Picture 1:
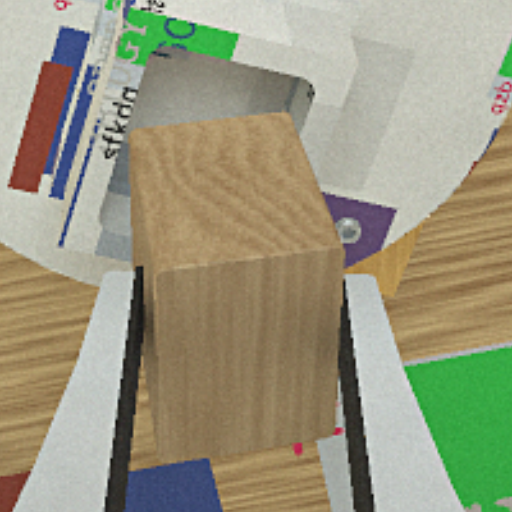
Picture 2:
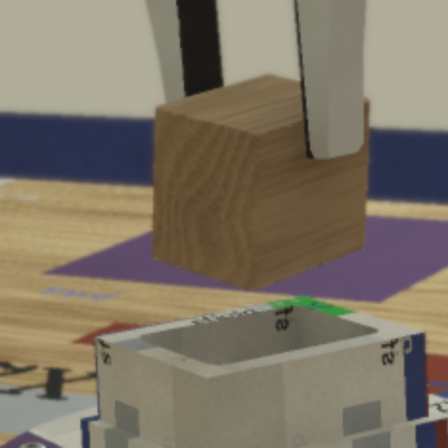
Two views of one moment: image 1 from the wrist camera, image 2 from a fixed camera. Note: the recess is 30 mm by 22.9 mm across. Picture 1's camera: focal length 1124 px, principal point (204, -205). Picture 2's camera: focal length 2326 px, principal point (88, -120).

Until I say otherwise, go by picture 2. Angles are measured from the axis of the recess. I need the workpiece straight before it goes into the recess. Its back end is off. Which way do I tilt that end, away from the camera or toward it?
Away from the camera.
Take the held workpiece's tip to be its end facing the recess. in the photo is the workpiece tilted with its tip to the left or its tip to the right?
left
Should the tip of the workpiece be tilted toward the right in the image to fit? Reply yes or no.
yes
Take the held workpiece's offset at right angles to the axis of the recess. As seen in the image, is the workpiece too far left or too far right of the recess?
Too far right
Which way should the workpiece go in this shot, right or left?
It should go left.
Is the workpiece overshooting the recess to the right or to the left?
right
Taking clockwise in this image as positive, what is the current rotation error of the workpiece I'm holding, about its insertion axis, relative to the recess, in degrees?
-16.7°
